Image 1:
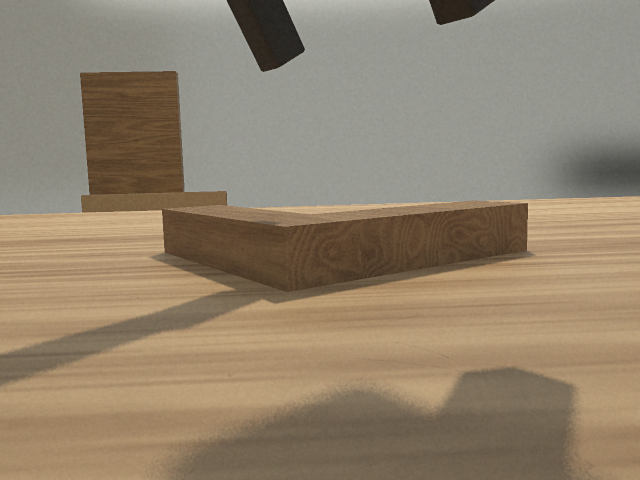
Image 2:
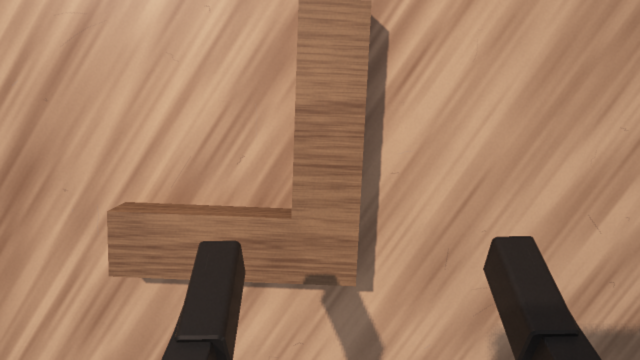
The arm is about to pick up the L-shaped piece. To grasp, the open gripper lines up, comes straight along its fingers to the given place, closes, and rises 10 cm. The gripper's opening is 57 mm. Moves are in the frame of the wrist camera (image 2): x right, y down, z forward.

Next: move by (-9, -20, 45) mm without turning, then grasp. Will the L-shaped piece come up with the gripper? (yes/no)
yes
